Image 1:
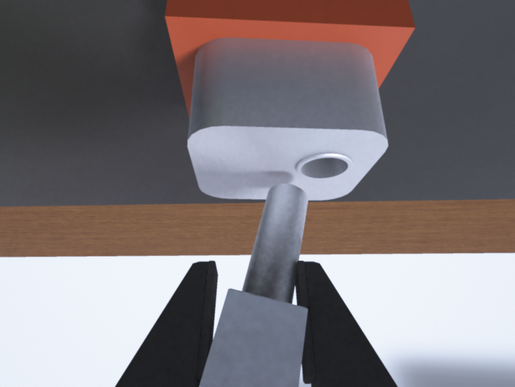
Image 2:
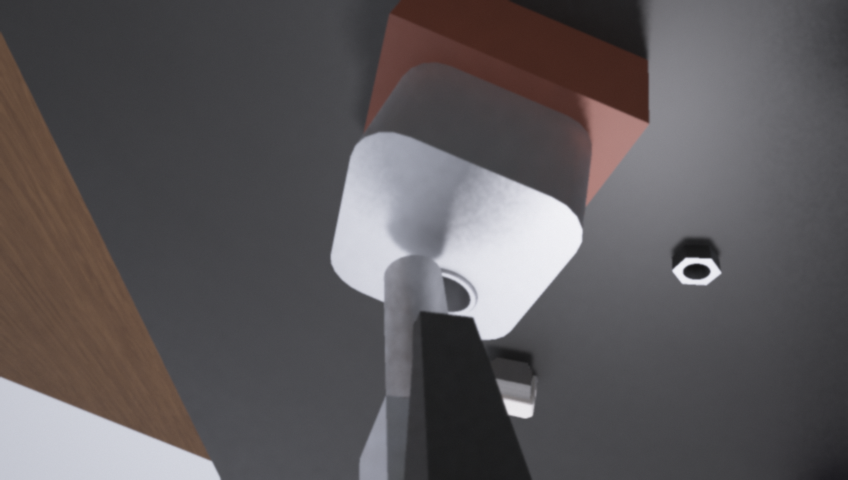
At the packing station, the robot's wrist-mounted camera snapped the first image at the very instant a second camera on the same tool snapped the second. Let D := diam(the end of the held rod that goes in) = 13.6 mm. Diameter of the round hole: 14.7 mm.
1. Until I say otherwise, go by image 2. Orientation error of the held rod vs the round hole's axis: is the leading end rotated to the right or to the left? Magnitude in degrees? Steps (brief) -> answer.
Leading end at [412, 272]
10 mm back along its center line: [415, 302]
If it were straight, that would be at [398, 305]
The difference has a component of 14.7 px to the right
At about 4.54 px/mm, that's 14.7 / 4.54 = 3.2 mm
Its back end leans asin(3.2 / 10) = 19° that way, so its leading end points to the left
=> Left, 19°
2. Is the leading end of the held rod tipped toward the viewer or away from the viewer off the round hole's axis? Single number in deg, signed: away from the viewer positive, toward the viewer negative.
+13
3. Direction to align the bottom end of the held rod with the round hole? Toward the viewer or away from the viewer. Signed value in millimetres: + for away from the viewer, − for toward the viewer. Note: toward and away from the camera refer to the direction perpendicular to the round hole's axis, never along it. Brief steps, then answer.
Image 2: leading end at [412, 272], round hole at [442, 294]
Image 1: leading end at [288, 193], round hole at [324, 168]
Let g be the gap along the axis, d the offset away from image 2's camera, and s the offset to the right in image 2
s ≈ -8.9 mm
In image 2 it looks -2.5 mm out along the axis: 0.81 g + 0.59 d + 0.03 s = -2.5
In image 1 it looks -12.5 mm across the axis (right is positive): 0.97 d + 0.23 s = -12.5
Solving: g = 5.1 mm, d = -10.8 mm
=> +10.8
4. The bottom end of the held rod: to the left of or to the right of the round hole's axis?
Left
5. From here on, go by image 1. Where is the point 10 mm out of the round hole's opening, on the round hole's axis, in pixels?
[326, 198]
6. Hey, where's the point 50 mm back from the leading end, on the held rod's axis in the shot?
[255, 349]
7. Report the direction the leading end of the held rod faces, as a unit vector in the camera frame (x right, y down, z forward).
[0.22, -0.73, 0.65]
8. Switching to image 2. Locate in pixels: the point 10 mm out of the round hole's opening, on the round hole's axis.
[431, 325]
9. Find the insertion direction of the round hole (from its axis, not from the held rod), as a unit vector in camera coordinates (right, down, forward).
[0.29, -0.69, 0.66]
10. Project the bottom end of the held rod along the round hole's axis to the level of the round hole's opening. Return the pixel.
[419, 256]
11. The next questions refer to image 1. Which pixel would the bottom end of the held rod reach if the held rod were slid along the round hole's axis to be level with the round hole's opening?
[287, 180]
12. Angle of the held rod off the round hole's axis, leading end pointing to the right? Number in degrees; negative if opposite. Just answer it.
+9
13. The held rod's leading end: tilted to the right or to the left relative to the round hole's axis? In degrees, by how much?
Right, 9°
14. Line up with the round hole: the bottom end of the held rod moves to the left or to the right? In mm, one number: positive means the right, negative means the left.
+12.0
